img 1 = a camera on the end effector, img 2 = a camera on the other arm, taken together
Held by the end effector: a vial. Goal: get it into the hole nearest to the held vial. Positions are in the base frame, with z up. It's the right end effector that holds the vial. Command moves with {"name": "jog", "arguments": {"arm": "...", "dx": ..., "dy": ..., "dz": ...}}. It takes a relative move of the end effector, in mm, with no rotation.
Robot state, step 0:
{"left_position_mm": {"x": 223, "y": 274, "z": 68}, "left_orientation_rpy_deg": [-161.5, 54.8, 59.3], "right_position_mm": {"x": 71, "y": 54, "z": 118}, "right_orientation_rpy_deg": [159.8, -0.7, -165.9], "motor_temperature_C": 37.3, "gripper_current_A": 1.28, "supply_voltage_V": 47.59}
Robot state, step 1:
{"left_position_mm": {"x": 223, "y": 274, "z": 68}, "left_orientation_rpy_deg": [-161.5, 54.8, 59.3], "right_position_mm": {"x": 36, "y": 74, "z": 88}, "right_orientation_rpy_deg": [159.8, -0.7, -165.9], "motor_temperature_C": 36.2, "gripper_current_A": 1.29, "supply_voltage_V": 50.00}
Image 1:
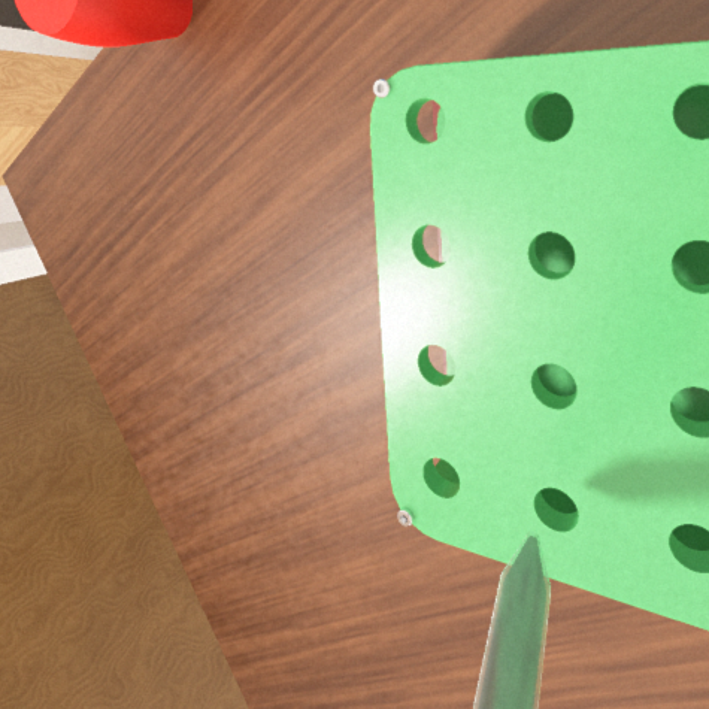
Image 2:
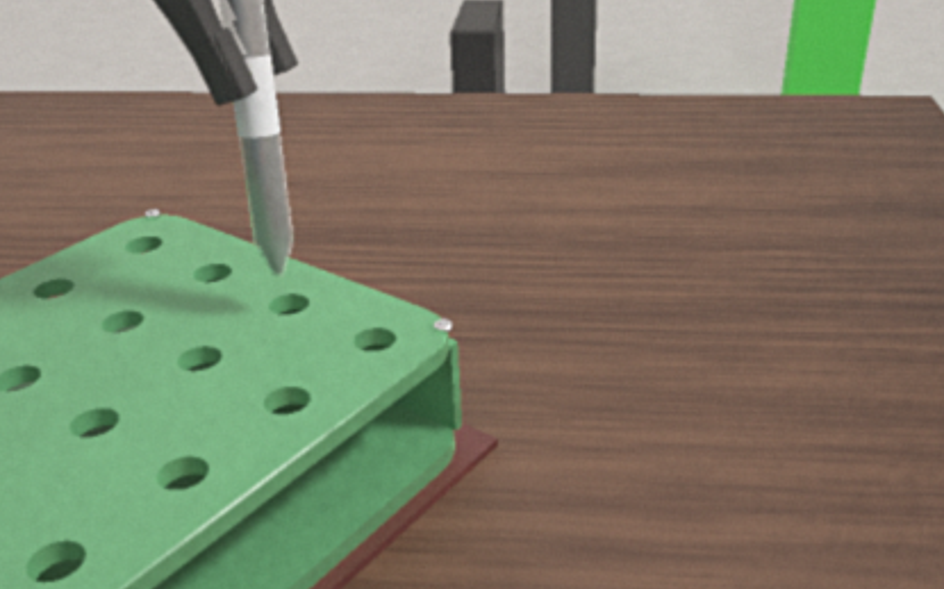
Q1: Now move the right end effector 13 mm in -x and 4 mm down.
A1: {"name": "jog", "arguments": {"arm": "right", "dx": -13, "dy": 0, "dz": -4}}
